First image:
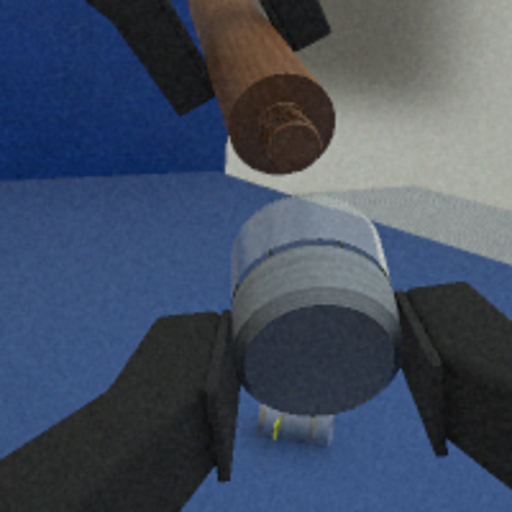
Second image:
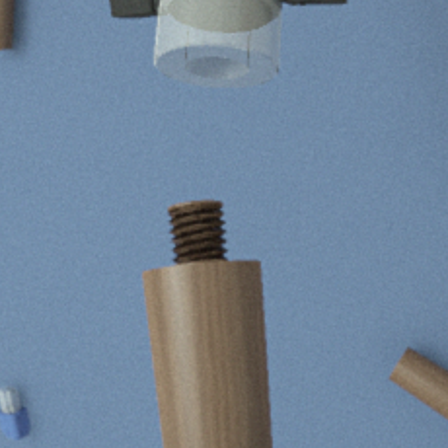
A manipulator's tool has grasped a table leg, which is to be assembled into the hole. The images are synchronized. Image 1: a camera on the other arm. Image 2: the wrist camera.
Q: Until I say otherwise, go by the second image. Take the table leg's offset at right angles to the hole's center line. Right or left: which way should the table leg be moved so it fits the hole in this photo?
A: right

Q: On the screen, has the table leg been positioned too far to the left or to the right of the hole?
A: It has been positioned too far to the left.

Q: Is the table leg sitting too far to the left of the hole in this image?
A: Yes

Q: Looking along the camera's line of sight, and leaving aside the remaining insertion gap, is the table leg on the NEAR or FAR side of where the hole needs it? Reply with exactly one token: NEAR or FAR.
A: NEAR

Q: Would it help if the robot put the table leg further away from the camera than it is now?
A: Yes

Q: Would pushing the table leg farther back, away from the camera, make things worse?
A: No

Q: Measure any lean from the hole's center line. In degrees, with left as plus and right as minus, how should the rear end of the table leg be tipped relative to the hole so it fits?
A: +10°

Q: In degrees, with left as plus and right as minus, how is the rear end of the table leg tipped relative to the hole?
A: -10°
